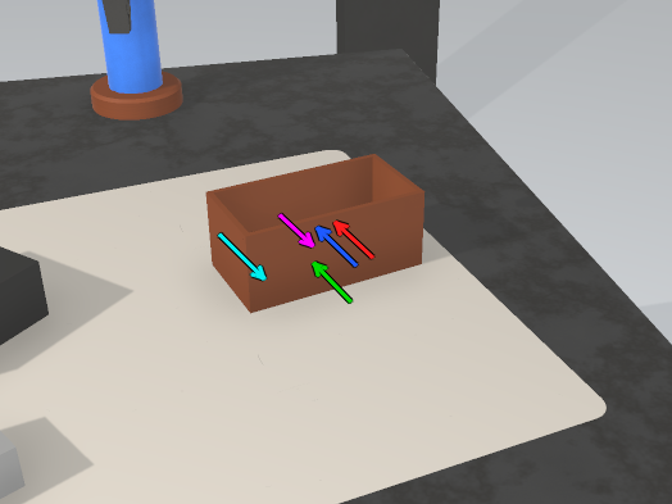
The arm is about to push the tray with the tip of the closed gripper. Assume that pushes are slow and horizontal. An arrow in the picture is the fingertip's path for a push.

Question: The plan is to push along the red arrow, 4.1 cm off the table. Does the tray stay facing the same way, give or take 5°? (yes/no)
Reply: no
